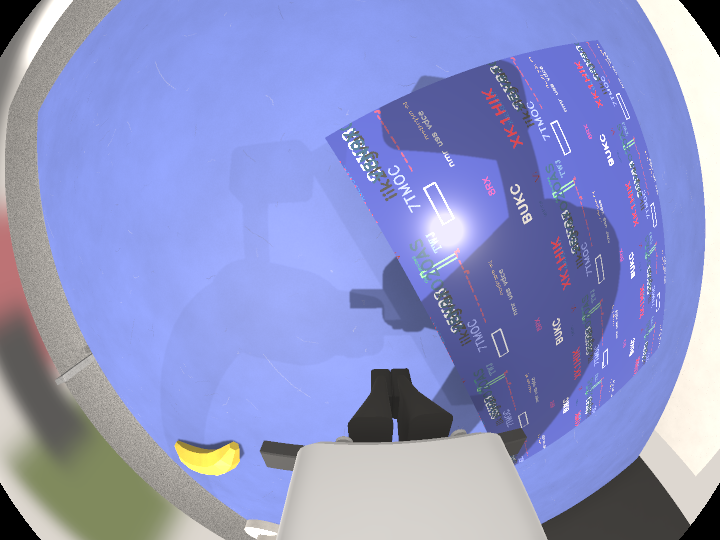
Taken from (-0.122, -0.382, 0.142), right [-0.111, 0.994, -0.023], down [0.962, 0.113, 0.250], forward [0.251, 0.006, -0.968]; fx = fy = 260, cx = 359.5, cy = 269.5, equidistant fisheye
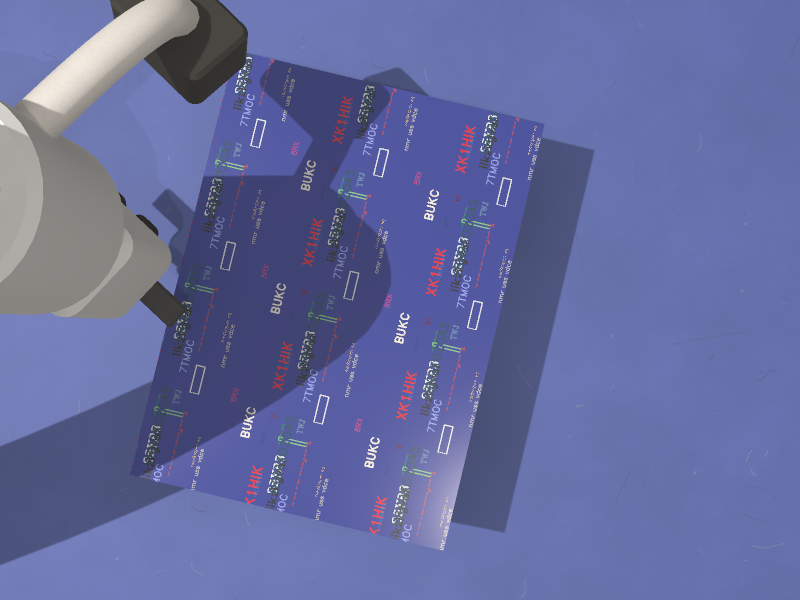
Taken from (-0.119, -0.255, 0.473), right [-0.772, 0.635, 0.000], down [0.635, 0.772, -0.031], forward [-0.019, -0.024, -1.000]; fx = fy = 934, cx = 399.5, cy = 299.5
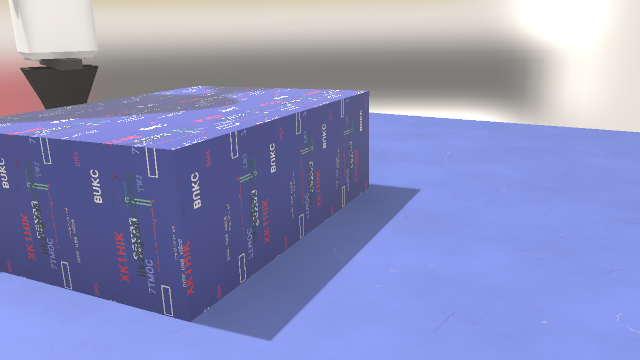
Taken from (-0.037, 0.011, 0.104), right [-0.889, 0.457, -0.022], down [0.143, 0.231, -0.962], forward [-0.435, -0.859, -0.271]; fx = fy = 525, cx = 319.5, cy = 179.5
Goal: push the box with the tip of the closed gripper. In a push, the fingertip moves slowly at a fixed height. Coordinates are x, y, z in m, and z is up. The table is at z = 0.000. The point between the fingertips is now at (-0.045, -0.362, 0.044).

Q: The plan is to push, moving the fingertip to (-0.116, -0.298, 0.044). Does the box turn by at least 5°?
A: Yes.
